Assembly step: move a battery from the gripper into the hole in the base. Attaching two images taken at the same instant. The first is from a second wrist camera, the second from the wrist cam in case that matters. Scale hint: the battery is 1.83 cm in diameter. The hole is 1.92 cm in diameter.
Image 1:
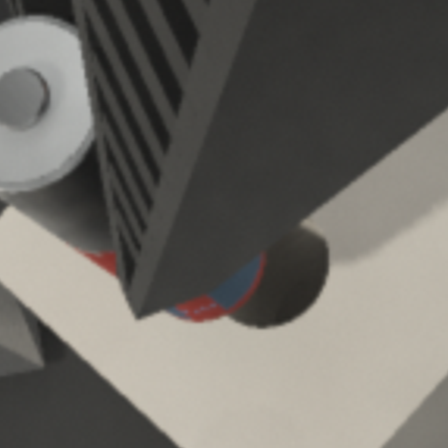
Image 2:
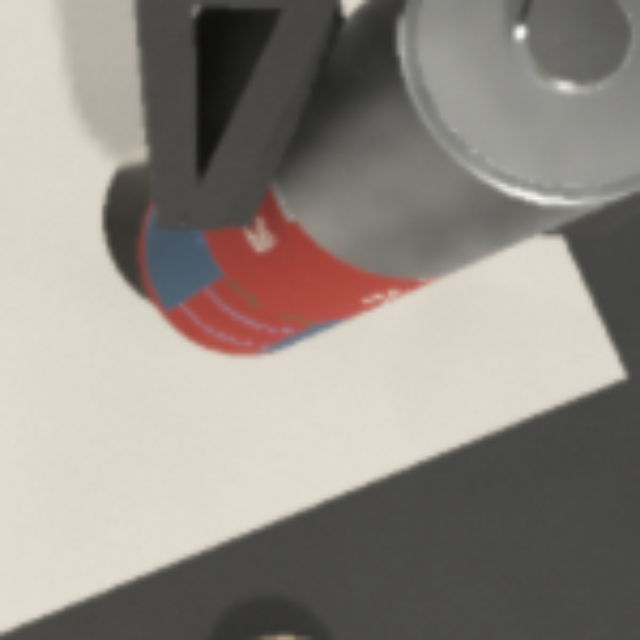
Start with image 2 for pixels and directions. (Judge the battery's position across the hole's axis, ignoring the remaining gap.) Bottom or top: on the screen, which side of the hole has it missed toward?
bottom
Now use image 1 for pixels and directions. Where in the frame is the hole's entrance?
(266, 266)
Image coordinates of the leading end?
(203, 259)
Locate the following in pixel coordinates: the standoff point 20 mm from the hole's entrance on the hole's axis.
(232, 231)
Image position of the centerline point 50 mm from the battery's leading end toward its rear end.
(76, 149)
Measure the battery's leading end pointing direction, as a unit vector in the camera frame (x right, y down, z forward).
[0.36, 0.10, 0.93]
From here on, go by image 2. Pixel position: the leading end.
(240, 255)
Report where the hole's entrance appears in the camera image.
(201, 220)
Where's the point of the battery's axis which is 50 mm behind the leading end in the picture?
(460, 109)
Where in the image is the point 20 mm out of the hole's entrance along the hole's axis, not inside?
(261, 174)
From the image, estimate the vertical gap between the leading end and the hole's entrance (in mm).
14.6 mm
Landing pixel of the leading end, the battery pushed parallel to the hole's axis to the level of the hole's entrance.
(198, 282)
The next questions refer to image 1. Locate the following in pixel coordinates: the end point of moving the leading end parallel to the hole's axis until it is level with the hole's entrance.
(230, 283)
